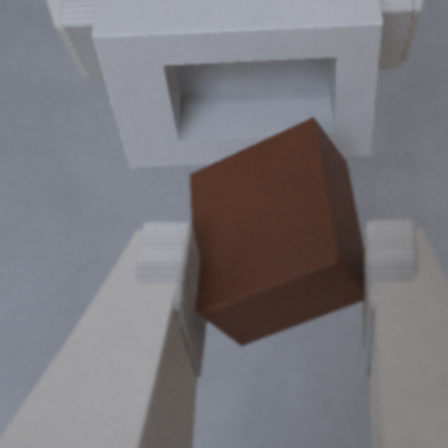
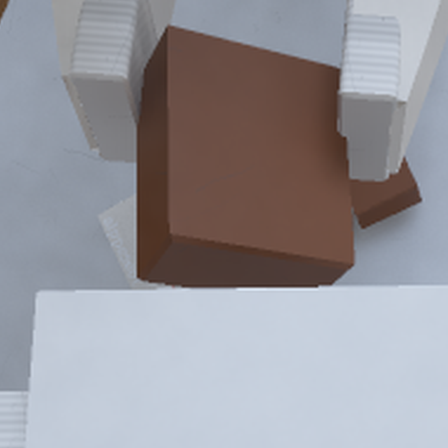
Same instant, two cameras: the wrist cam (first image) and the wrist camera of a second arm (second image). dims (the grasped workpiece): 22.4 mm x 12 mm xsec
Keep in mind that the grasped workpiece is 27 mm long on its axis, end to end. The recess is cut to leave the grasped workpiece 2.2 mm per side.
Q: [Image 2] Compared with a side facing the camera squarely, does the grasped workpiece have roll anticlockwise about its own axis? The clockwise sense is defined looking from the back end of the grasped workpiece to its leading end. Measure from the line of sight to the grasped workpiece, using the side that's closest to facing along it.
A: Yes
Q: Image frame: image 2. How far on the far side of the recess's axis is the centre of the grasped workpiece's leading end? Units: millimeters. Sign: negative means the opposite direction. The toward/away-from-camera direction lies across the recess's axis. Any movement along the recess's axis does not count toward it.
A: 5.0
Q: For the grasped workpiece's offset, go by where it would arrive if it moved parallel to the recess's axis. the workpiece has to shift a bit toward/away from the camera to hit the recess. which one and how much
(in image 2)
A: toward, 5.0 mm
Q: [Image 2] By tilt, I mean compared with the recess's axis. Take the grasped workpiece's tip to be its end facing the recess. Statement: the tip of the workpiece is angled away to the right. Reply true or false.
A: true
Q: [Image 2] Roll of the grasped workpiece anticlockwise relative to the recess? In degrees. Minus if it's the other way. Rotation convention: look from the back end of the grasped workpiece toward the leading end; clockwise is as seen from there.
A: 27
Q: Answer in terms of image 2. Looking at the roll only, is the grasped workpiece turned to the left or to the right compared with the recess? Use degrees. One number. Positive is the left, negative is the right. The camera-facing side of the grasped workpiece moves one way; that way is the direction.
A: -27
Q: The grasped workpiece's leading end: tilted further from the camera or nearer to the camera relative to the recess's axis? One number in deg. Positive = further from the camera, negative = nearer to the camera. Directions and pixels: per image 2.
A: 0
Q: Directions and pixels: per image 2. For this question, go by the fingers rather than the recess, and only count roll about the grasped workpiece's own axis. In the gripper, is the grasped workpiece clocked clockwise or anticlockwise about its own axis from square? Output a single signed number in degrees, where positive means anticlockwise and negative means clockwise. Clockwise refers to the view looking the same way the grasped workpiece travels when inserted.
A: 26
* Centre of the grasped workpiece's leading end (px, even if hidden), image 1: [268, 165]
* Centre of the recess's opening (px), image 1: [253, 101]
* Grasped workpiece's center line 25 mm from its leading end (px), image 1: [284, 293]
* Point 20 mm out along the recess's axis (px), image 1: [258, 193]
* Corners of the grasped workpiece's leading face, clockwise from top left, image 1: [194, 172], [311, 117], [342, 159], [230, 207]
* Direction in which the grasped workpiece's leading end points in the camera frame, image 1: [-0.13, -0.82, 0.56]
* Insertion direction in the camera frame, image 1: [-0.09, -0.82, 0.56]
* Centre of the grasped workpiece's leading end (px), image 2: [245, 275]
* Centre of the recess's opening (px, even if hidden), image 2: [256, 339]
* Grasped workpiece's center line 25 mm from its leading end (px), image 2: [239, 88]
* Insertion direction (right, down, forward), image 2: [0.01, 0.96, -0.29]
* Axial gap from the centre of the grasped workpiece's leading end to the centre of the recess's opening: 9.8 mm
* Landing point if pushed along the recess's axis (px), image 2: [244, 355]
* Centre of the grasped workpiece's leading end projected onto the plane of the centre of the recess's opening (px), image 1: [266, 122]
